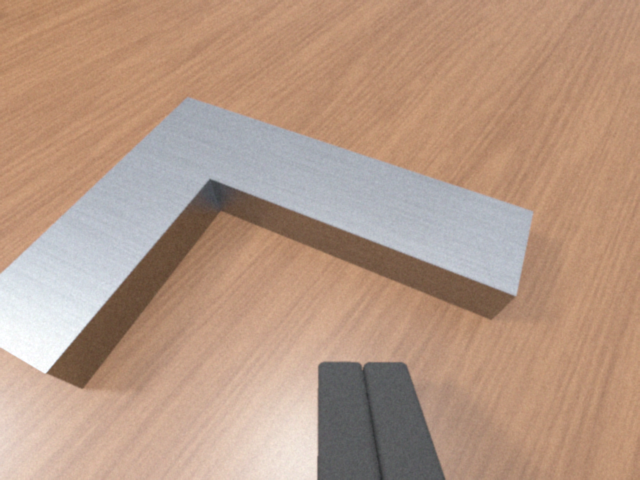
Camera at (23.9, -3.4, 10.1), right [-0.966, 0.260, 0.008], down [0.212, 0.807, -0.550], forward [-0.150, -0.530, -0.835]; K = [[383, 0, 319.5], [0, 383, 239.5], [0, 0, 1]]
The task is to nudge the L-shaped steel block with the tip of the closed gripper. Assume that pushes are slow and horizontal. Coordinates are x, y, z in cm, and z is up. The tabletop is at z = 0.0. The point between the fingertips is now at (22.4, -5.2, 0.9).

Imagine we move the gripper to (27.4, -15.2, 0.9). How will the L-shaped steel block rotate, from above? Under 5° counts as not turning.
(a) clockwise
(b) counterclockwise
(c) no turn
a
